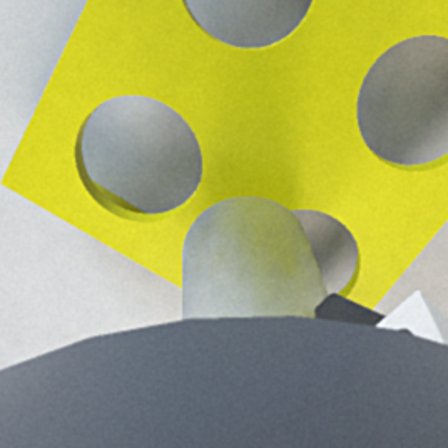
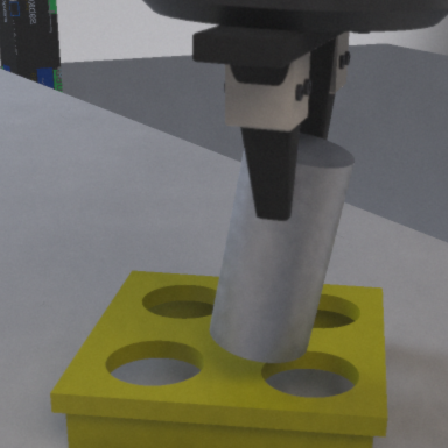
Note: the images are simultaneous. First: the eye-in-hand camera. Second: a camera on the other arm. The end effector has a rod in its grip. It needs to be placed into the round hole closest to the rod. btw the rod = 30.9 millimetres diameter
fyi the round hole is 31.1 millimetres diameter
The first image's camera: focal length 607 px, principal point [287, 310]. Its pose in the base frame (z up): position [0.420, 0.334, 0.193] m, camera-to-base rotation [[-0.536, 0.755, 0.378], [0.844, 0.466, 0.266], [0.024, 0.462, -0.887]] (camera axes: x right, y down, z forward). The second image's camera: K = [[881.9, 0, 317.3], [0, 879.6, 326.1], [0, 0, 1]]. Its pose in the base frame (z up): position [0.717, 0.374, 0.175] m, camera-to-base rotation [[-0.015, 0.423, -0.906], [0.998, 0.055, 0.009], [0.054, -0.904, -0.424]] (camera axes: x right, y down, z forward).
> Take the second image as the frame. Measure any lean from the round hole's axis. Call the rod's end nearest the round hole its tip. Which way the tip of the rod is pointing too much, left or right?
It points too much to the left.
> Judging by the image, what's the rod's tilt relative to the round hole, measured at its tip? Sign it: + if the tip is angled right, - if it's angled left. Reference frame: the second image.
-10°
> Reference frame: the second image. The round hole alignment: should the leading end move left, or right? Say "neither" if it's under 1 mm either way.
Right
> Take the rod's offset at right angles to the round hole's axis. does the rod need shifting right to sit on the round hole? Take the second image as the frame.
yes
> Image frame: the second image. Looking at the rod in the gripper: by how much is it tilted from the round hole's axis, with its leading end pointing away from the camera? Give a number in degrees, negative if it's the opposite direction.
+3
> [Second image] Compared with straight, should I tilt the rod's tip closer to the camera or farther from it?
Closer to the camera.
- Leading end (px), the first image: [246, 255]
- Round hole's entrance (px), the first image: [302, 265]
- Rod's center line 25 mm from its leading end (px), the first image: [257, 313]
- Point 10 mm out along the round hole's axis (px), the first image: [304, 281]
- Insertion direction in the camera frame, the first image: [-0.02, -0.46, 0.89]
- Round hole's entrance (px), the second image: [310, 373]
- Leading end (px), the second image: [259, 336]
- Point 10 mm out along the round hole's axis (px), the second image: [312, 344]
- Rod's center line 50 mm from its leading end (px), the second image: [292, 185]
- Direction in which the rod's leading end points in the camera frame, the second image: [-0.22, 0.86, 0.45]
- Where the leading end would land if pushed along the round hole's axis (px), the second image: [258, 371]
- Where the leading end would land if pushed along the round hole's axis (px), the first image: [248, 237]
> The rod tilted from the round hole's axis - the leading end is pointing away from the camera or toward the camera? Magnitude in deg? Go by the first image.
Toward, 7 degrees
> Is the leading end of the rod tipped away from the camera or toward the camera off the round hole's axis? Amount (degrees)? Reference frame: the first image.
Toward, 7 degrees
